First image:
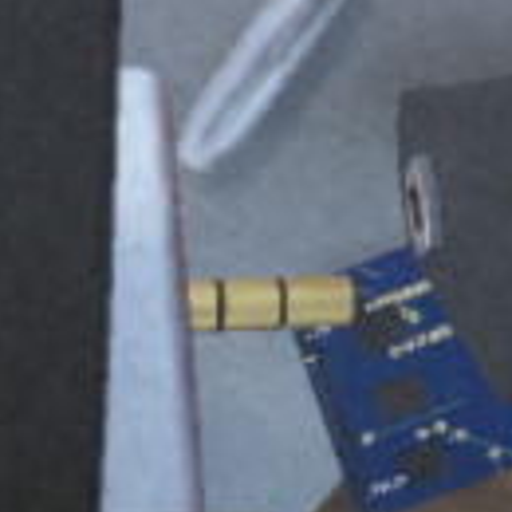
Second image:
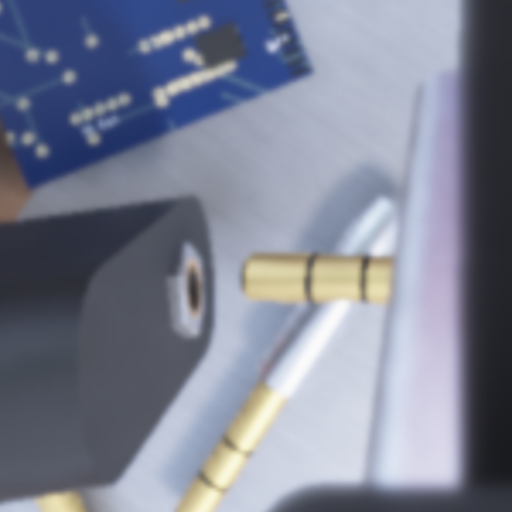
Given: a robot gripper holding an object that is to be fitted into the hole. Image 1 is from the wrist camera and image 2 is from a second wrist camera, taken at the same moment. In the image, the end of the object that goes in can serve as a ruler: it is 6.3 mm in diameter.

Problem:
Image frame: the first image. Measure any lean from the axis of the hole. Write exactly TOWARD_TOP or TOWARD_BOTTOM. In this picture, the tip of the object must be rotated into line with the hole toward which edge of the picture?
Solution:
TOWARD_TOP
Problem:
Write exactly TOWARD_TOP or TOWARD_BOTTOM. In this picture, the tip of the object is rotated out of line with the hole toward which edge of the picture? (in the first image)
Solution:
TOWARD_BOTTOM
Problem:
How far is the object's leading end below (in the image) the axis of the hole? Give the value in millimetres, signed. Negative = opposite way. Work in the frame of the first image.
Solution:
+11
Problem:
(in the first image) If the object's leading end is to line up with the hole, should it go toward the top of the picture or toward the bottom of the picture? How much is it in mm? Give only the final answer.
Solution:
up, 11 mm
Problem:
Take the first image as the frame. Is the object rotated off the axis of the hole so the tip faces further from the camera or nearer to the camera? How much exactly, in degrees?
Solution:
further, 9 degrees
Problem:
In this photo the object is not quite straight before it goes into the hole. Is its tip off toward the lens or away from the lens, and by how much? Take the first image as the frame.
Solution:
Away from the lens, 9°
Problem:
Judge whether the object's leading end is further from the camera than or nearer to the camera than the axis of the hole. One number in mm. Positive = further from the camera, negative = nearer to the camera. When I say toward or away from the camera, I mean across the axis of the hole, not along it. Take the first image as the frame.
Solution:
-15
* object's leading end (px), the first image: [352, 300]
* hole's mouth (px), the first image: [415, 207]
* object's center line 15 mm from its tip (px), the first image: [232, 305]
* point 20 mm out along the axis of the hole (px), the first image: [268, 227]
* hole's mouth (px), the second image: [193, 288]
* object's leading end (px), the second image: [245, 276]
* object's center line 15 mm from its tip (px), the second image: [353, 278]
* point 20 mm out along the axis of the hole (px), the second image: [326, 268]
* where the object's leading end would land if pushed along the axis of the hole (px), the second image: [159, 289]
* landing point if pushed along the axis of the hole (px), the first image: [446, 286]
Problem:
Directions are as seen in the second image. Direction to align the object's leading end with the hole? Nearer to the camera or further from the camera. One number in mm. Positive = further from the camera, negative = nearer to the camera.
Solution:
+18
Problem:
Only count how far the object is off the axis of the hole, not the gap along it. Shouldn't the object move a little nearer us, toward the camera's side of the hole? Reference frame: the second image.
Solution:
No
